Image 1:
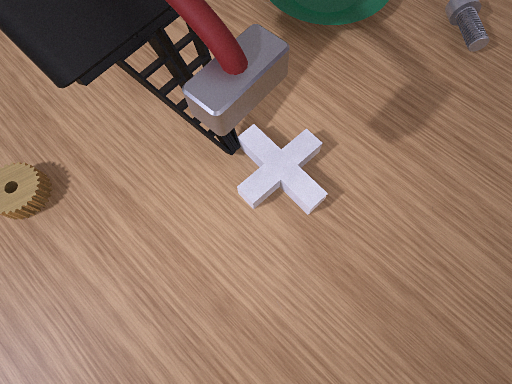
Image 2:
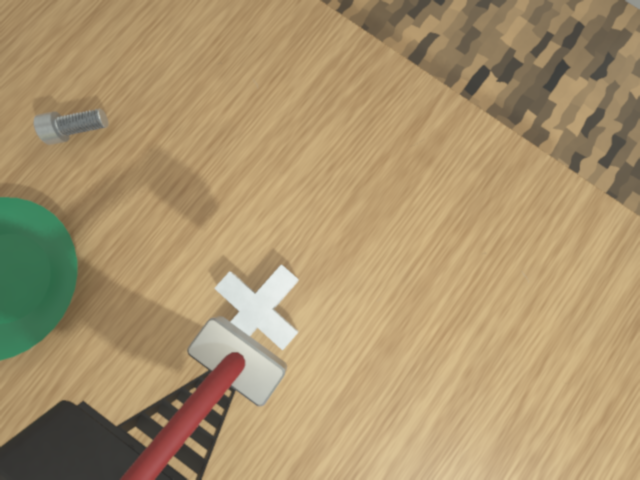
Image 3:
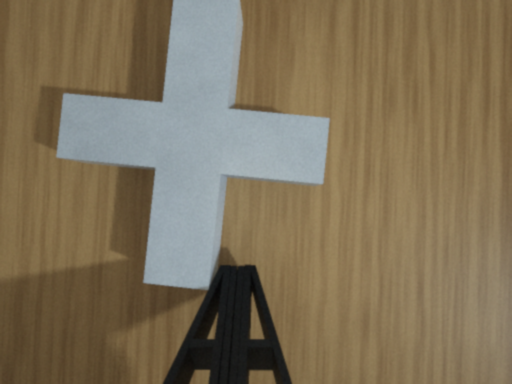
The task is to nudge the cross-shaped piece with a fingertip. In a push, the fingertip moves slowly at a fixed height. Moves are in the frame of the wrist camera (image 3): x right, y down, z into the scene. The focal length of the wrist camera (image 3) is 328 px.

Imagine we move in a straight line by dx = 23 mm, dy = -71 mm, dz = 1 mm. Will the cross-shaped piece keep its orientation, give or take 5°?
No.

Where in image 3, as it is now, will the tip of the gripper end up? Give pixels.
(302, 74)

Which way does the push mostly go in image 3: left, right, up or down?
up

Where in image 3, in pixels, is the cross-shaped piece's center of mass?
(197, 142)

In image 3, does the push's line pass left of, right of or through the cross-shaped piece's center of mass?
Right of it
